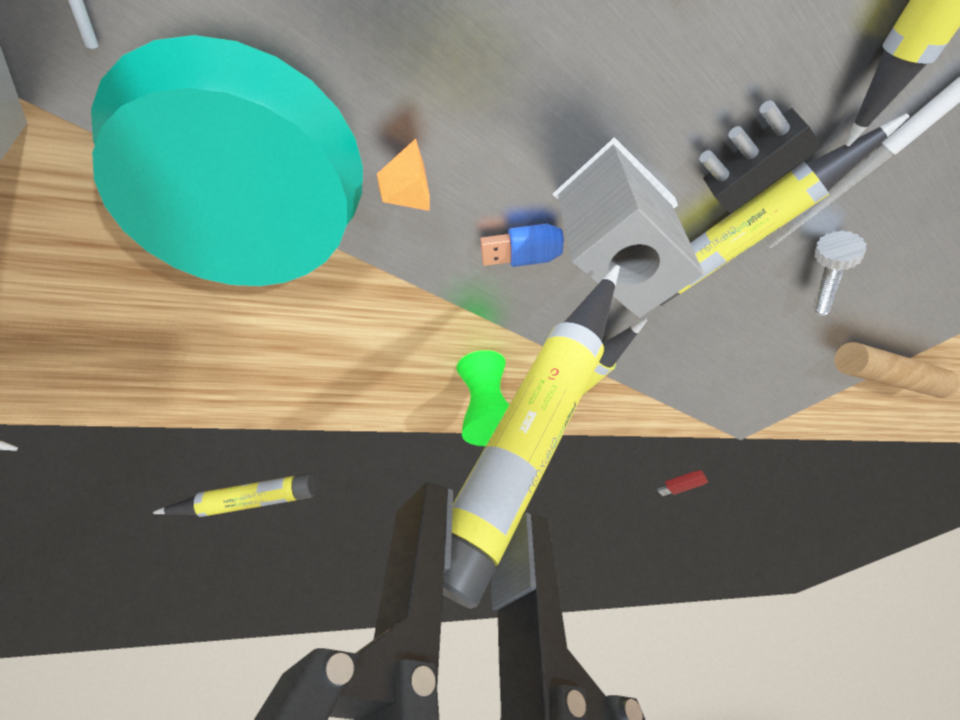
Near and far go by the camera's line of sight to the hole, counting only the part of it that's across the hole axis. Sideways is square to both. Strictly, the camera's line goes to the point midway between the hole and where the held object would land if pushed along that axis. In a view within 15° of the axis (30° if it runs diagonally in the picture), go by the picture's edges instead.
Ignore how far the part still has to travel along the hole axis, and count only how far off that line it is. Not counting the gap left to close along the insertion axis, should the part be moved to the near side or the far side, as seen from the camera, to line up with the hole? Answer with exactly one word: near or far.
far
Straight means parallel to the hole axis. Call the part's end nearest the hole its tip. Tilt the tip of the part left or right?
Left
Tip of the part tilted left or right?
Right
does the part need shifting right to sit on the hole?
yes
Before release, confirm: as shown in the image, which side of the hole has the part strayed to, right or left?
Left
